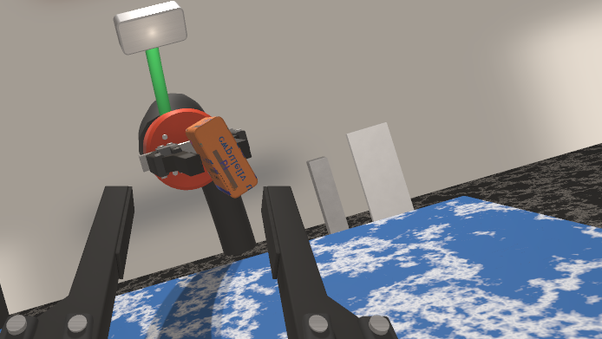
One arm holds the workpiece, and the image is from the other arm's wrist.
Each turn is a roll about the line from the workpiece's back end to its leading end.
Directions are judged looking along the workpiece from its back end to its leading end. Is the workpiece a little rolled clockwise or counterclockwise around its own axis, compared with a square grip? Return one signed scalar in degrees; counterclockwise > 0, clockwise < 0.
-15
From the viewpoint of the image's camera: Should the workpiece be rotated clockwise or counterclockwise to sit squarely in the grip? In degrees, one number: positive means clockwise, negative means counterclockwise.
15
